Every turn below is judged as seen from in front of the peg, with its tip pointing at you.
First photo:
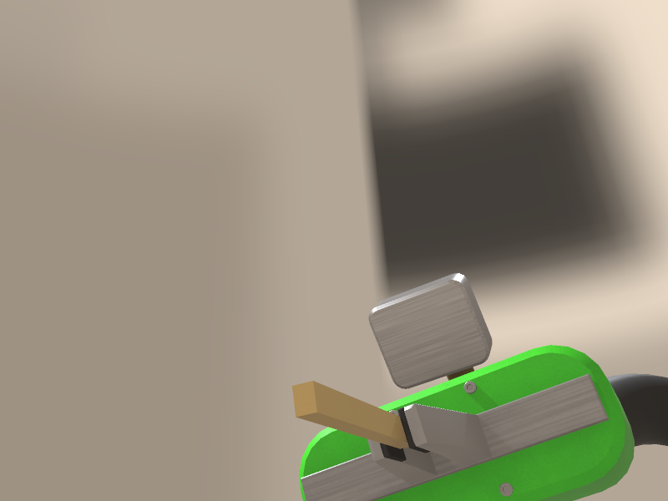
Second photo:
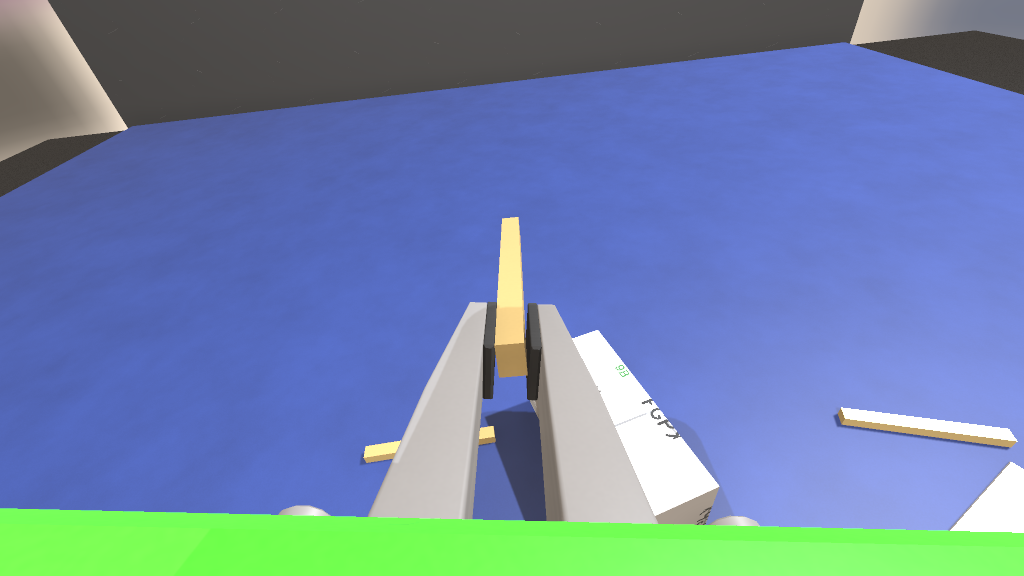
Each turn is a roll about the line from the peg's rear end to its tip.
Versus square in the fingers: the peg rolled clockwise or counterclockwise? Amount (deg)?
clockwise, 8°

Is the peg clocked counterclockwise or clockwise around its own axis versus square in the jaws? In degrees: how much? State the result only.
clockwise, 8°
